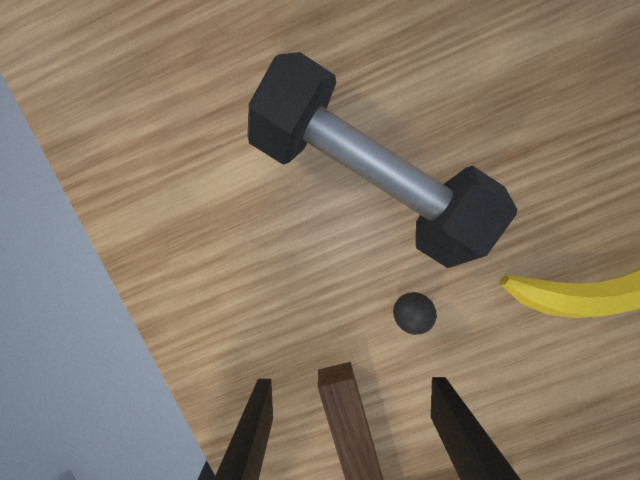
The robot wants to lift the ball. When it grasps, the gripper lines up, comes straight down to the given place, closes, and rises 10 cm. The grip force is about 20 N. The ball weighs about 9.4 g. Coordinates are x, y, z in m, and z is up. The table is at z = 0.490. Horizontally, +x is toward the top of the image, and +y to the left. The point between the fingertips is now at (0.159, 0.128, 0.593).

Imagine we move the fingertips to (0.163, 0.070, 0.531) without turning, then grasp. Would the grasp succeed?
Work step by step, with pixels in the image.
Open fingertips: (376, 332) and (486, 330)
Their height above the table: 0.041 m
Way in: clear.
Between the pads: nothing. They close 0.010 m short of it.
Answer: No

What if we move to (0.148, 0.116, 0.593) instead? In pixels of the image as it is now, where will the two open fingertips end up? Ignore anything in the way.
(298, 421) and (456, 420)

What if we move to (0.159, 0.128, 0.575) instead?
(278, 375) and (418, 374)

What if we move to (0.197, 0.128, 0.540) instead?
(286, 286) and (403, 284)

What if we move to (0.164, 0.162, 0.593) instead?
(199, 389) and (357, 388)
